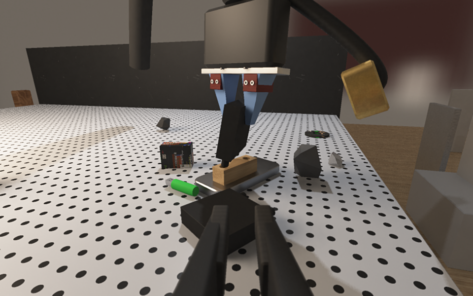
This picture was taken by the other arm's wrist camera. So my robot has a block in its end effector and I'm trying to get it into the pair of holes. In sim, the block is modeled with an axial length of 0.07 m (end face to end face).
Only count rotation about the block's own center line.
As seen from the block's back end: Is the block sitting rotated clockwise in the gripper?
no
